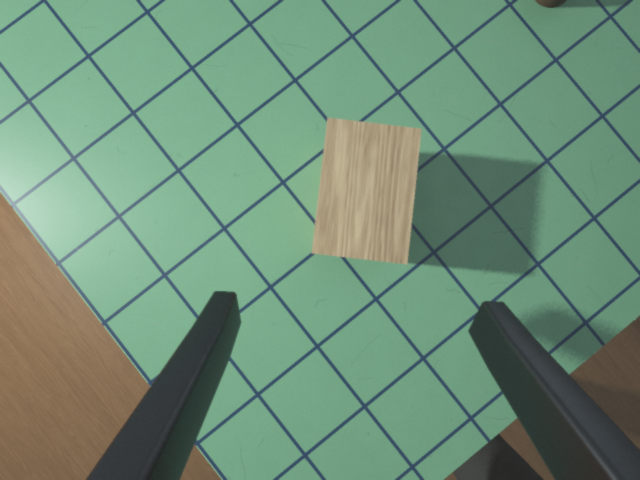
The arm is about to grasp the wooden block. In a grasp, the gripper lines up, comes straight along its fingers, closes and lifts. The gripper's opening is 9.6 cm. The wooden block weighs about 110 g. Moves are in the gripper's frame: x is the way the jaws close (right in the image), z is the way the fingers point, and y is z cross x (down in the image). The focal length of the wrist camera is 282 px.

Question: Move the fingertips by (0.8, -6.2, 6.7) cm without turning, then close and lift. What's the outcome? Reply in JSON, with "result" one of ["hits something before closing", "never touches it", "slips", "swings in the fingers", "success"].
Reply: {"result": "never touches it"}
